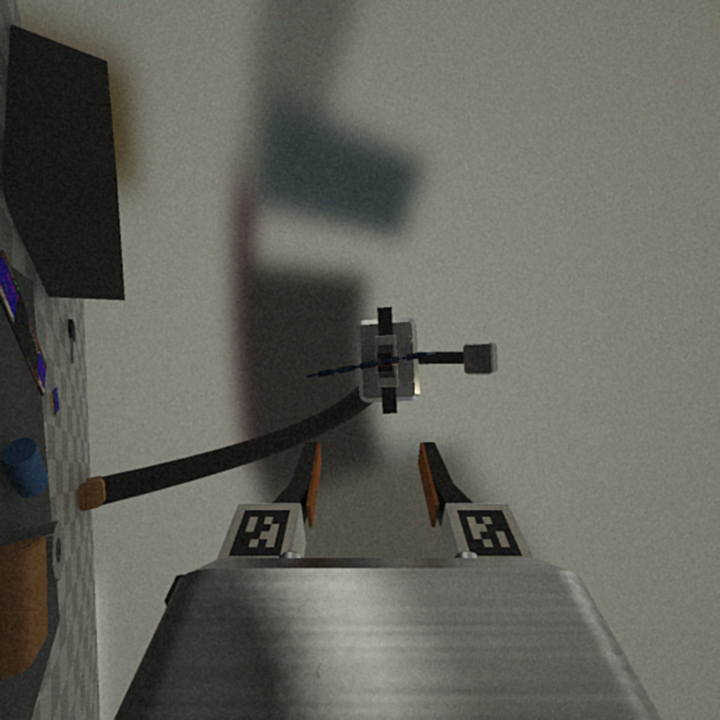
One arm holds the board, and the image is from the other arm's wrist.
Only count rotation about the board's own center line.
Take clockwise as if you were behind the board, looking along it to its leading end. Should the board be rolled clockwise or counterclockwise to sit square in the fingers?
Counterclockwise
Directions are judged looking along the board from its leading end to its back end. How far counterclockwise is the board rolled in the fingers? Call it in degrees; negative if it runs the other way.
+8
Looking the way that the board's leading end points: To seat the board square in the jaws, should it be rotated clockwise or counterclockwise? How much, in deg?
8° counterclockwise
